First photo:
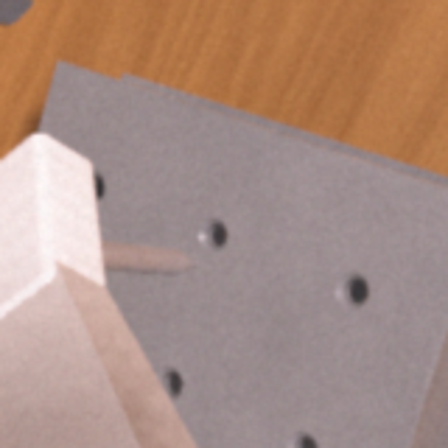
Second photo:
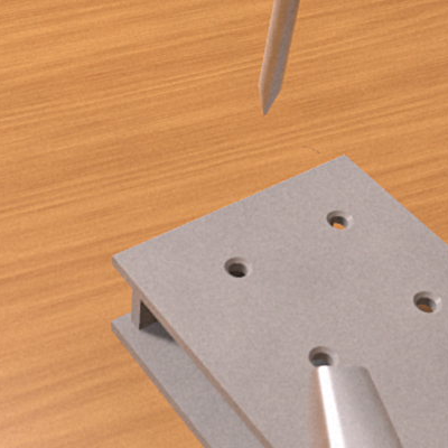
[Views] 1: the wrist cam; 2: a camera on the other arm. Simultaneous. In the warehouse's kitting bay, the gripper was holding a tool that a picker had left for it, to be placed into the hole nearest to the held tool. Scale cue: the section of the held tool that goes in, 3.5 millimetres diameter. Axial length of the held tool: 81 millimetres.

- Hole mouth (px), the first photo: (352, 291)
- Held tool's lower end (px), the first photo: (197, 264)
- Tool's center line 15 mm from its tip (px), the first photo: (124, 257)
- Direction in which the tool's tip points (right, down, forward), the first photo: [0.71, 0.11, 0.69]
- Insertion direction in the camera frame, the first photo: [0.68, 0.08, 0.73]
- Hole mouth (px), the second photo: (238, 267)
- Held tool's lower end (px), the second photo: (264, 113)
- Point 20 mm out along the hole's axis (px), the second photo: (252, 187)
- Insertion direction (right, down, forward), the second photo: [-0.05, 0.62, 0.78]
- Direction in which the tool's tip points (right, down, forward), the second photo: [-0.06, 0.58, 0.81]
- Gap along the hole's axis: 38 mm
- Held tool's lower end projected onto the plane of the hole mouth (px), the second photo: (235, 281)
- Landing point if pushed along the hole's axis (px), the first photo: (341, 268)
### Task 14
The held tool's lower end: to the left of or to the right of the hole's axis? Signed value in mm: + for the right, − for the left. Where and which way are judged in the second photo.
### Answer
0
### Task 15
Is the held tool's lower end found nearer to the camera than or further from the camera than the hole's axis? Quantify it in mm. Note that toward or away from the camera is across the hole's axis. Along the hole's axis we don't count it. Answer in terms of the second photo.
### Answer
Nearer, 4 mm
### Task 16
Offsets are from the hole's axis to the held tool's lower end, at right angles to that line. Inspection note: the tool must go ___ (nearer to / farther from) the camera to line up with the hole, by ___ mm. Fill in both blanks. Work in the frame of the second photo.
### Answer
Farther from, 4 mm
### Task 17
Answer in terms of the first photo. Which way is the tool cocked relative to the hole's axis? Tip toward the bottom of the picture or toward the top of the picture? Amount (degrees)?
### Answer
Down, 2 degrees
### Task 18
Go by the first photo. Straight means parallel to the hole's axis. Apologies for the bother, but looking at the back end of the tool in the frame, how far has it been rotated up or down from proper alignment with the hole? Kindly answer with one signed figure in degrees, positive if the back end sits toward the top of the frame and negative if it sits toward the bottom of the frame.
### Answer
+2°
